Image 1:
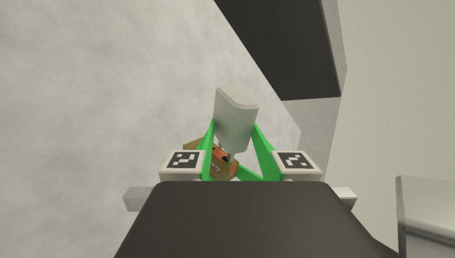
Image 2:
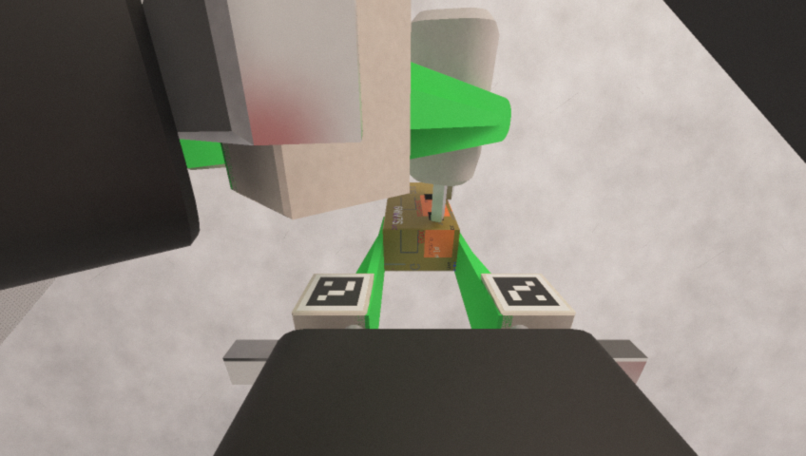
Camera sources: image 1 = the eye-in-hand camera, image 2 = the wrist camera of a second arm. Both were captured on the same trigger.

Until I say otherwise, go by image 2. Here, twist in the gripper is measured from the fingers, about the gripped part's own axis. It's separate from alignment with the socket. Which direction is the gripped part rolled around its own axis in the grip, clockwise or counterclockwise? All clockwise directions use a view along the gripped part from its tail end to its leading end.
Counterclockwise
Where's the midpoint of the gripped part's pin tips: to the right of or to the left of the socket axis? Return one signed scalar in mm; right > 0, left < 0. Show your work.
Leading end at (443, 207), socket at (432, 205)
Gap along the axis ≈ 1.8 mm
Pushed straight in, it lands at (443, 210)
Its miss has a component of 10.6 px right
Scale that way ≈ 2.29 px/mm
Offset = 10.6 / 2.29 = 4.6 mm
Final answer: 4.6
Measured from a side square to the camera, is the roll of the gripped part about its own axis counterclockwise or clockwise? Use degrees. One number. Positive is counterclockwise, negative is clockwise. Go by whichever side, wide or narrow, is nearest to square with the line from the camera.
-9
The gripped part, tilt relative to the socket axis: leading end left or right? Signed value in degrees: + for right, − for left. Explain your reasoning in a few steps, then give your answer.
Leading end at (443, 207)
50 mm back along its center line: (456, 71)
If it were straight, that would be at (453, 71)
The difference has a component of 2.0 px right
At about 3.04 px/mm, that's 2.0 / 3.04 = 0.7 mm
Its tail end leans asin(0.7 / 50) = 1° that way, so its leading end points left
Final answer: -1
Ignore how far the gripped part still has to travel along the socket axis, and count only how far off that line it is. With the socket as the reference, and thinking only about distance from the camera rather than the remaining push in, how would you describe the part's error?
Closer to the camera than the target
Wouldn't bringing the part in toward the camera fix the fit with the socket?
No
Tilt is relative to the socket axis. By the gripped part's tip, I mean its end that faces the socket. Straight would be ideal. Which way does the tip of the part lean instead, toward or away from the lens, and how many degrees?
Away from the lens, 3°
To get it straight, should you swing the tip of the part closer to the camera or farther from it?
closer
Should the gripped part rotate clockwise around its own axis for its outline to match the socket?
No
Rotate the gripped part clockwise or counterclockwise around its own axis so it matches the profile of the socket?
Counterclockwise
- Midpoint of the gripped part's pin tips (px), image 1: (225, 153)
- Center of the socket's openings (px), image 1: (218, 153)
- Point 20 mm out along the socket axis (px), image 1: (219, 136)
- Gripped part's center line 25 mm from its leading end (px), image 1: (229, 133)
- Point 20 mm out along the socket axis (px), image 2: (435, 161)
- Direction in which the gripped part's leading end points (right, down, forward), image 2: [-0.01, 0.86, 0.52]
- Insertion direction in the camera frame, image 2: [0.00, 0.88, 0.47]
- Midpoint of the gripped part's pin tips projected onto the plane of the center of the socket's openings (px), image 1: (224, 154)
